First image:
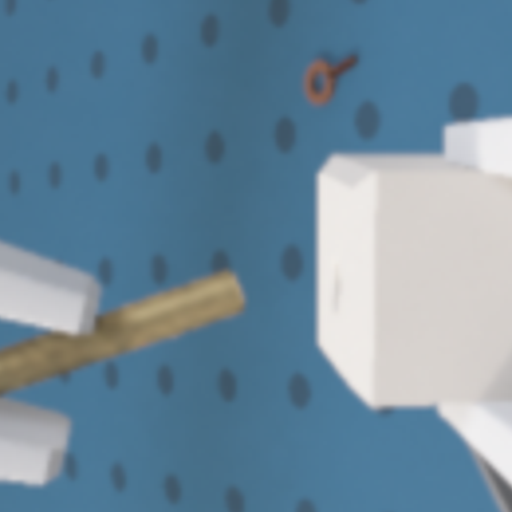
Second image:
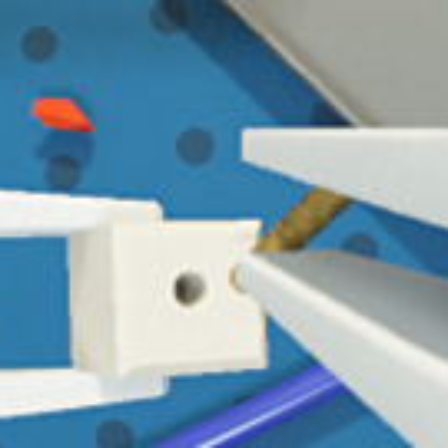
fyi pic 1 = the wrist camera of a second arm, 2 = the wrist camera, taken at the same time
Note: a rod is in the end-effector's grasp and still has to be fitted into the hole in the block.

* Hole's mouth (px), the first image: (334, 284)
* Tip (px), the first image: (238, 289)
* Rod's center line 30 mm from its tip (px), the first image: (18, 365)
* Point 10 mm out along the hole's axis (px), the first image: (256, 285)
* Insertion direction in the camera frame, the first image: [0.98, 0.01, 0.20]
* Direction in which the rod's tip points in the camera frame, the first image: [0.93, -0.32, 0.21]
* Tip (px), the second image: (243, 280)
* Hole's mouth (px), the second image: (191, 290)
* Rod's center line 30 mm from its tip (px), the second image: (316, 210)
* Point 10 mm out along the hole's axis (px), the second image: (214, 288)
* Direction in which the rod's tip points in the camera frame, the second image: [-0.30, 0.51, 0.80]
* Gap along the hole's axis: 12 mm
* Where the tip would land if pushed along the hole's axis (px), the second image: (215, 282)
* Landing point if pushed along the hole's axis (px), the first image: (328, 288)
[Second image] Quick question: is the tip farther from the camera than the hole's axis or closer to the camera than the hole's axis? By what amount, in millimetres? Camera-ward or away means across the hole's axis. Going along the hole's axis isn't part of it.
Farther, 5 mm
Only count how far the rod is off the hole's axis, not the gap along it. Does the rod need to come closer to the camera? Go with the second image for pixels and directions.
Yes.
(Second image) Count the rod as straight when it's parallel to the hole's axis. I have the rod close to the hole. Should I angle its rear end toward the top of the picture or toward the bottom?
Bottom
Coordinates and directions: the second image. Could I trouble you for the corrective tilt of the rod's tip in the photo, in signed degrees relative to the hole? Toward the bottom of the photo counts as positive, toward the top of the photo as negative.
-19°
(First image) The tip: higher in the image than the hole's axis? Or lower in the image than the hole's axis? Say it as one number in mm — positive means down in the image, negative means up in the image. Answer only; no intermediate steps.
0
